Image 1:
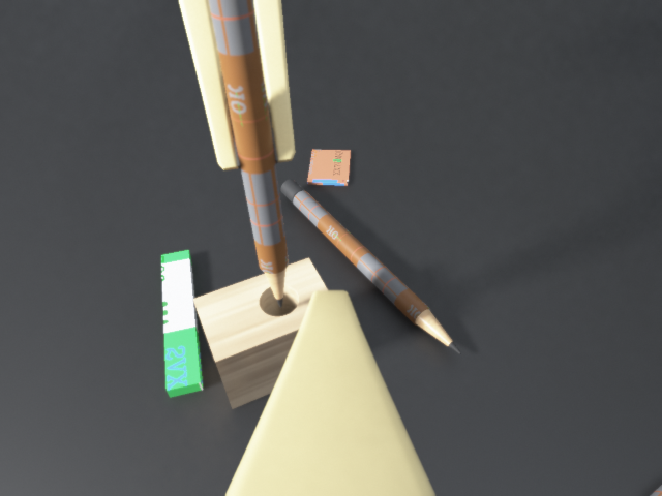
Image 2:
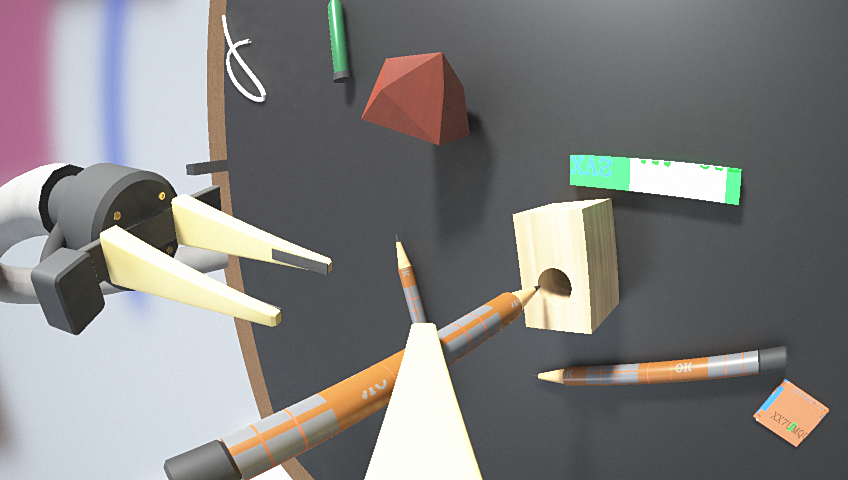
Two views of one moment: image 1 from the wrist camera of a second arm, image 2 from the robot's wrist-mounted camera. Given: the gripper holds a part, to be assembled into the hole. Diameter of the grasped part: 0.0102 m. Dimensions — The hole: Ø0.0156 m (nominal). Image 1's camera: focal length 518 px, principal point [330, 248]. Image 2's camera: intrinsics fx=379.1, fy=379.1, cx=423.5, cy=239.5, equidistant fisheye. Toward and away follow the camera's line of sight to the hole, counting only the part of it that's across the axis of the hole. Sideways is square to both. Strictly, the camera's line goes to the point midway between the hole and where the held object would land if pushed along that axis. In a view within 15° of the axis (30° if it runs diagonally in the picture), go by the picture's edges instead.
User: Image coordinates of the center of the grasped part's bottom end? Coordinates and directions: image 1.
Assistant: [280, 306]

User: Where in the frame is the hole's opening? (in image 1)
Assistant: [279, 300]

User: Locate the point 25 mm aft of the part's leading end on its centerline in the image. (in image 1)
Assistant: [273, 260]

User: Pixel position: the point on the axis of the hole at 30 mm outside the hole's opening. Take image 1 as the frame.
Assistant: [270, 247]

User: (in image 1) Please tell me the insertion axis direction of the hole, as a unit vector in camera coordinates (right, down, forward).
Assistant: [0.02, 0.68, 0.73]

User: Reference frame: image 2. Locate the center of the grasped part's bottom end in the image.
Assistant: [539, 286]

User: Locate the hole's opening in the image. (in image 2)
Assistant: [554, 286]

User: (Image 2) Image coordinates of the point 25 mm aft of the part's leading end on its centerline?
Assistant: [507, 307]

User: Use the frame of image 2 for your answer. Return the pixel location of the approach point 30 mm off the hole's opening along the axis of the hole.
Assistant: [515, 312]

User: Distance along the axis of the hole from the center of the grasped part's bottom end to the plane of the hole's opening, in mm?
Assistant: 3.1 mm

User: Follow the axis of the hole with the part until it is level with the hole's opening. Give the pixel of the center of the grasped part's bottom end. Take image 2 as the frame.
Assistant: [543, 283]

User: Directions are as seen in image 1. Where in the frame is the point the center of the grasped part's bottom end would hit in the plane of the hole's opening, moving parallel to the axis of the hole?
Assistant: [281, 310]

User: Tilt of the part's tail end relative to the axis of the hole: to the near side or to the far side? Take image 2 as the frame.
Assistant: Near side

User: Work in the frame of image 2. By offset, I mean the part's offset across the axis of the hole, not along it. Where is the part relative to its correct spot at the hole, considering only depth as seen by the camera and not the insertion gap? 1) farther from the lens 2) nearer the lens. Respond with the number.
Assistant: 1

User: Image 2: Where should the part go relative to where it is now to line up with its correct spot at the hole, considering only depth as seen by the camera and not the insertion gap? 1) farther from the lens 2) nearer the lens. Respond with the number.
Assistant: 2

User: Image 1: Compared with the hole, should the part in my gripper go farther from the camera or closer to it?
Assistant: It should go farther from the camera.

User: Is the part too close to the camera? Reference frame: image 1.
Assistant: Yes.
